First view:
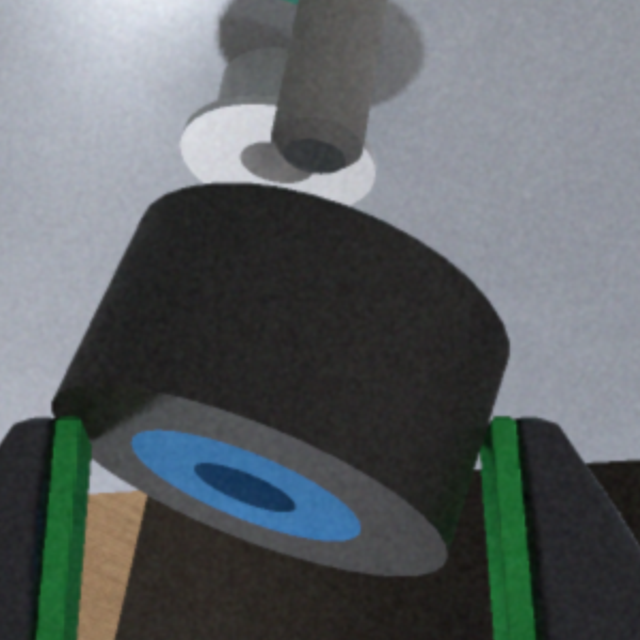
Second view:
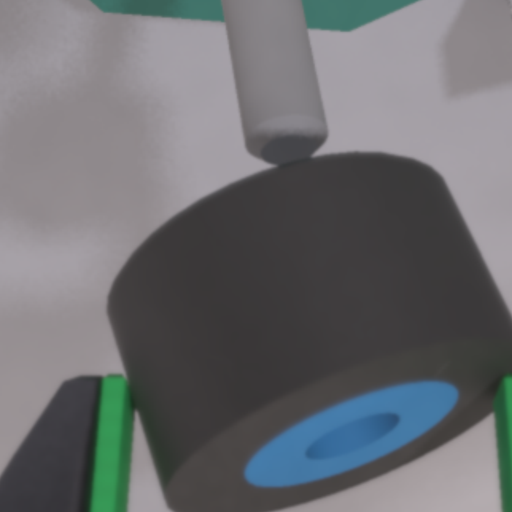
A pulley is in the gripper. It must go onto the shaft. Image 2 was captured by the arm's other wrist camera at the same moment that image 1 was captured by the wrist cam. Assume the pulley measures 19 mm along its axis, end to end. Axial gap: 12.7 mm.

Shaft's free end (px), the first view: (314, 157)
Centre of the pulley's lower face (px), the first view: (322, 292)
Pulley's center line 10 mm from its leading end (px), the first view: (282, 391)
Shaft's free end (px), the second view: (288, 150)
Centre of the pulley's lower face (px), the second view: (280, 256)
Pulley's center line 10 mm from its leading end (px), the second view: (317, 347)
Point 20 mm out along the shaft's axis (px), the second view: (321, 329)
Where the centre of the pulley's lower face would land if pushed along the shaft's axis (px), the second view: (261, 144)
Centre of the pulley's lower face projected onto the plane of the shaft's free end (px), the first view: (343, 171)

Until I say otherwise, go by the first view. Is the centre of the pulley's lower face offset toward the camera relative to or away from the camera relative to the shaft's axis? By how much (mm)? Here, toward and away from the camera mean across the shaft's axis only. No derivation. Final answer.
Away, 2 mm

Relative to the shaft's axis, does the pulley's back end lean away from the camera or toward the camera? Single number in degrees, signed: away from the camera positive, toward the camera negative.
1

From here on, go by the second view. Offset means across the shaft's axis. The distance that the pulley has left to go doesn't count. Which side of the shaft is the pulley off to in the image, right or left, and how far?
Left, 3 mm

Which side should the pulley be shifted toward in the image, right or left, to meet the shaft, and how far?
Right, 3 mm
